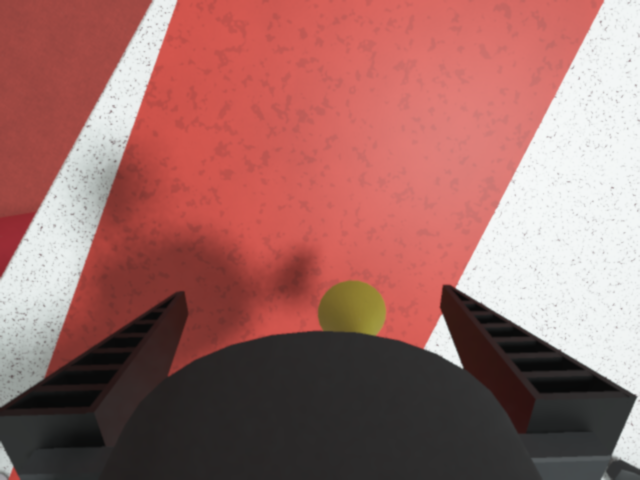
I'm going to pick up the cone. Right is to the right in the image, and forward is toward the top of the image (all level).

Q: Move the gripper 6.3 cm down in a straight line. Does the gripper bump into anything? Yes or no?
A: No
